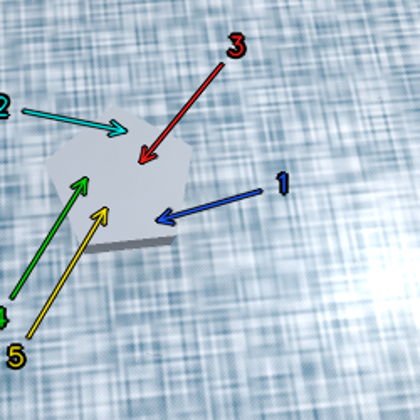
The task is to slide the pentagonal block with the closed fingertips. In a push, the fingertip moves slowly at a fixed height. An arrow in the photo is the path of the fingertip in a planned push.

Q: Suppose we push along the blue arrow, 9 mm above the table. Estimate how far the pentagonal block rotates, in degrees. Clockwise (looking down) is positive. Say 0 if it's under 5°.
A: 12
